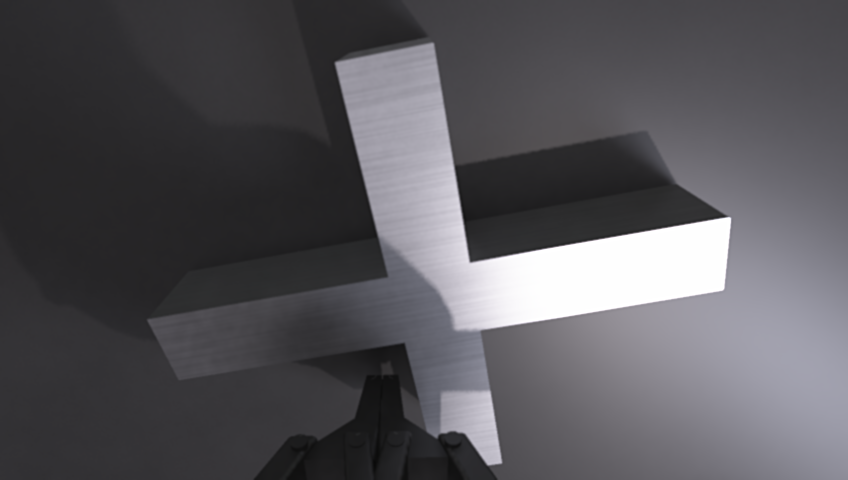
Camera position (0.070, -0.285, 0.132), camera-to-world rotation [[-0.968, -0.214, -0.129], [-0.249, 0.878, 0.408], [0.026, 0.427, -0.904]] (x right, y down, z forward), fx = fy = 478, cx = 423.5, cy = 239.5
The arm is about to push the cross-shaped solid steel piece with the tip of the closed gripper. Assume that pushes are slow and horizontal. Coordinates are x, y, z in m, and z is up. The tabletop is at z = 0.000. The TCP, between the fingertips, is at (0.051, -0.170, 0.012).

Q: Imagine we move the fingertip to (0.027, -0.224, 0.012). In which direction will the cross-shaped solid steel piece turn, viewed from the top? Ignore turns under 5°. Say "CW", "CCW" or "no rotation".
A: CCW
